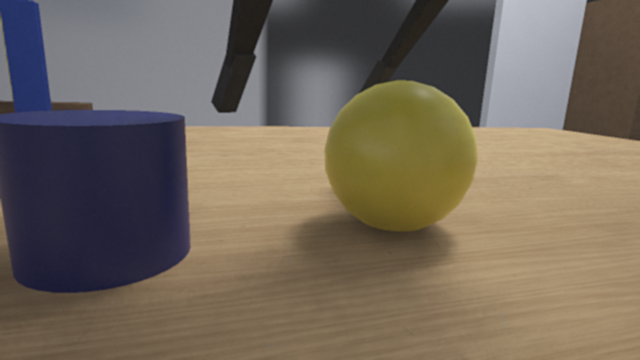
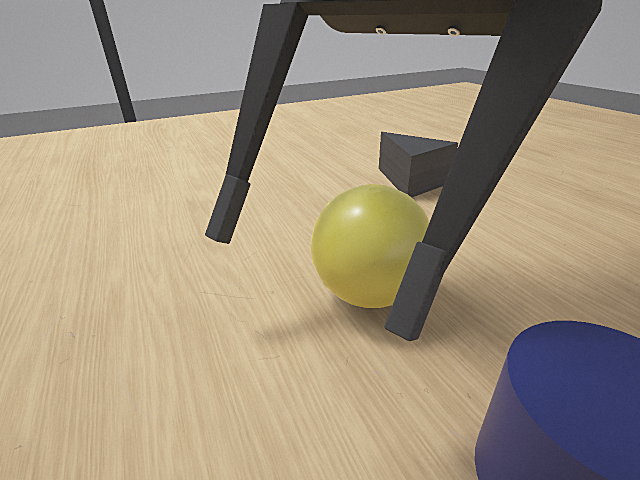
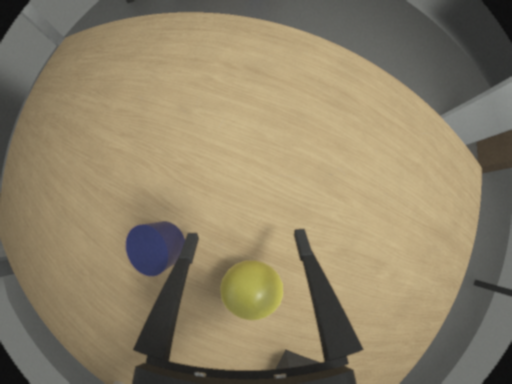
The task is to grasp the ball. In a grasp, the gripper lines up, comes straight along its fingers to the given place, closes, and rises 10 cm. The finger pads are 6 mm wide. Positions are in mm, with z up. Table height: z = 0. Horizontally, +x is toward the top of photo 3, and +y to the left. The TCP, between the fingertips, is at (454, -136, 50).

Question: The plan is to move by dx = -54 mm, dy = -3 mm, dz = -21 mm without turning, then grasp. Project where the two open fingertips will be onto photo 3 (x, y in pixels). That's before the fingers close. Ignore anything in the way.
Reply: (209, 281) and (290, 279)

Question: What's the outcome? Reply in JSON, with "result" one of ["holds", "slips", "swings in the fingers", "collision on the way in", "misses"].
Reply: {"result": "holds"}

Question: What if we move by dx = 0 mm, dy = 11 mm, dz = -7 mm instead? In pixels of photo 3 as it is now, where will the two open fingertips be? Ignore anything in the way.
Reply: (190, 233) and (280, 231)
